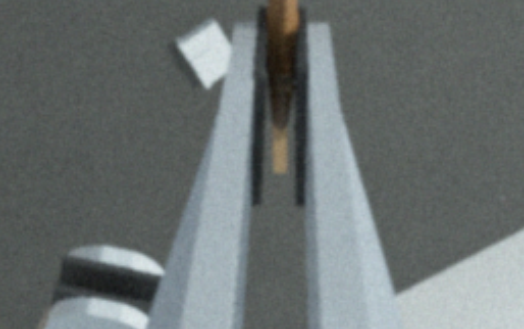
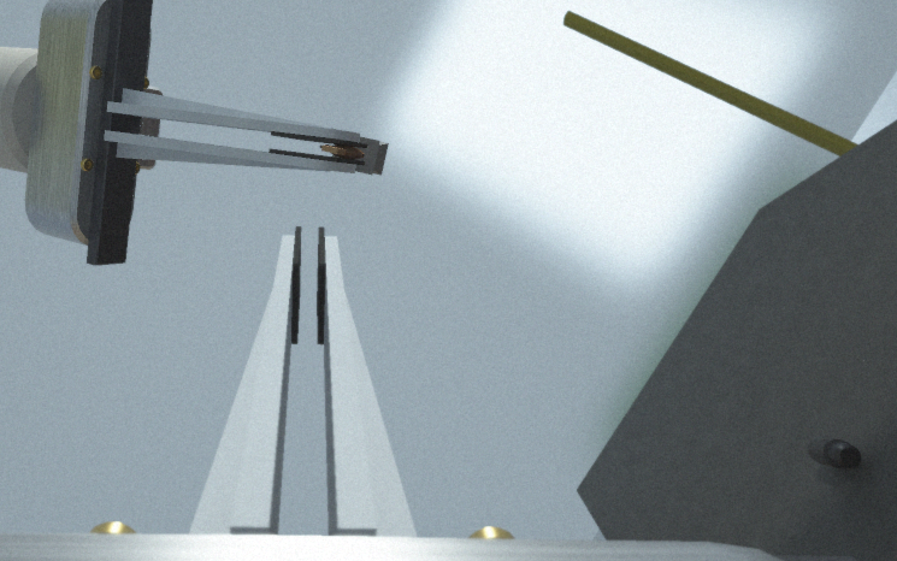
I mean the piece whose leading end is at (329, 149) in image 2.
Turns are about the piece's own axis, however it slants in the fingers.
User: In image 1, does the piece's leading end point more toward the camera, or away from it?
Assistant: away

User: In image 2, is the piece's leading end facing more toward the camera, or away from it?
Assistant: toward
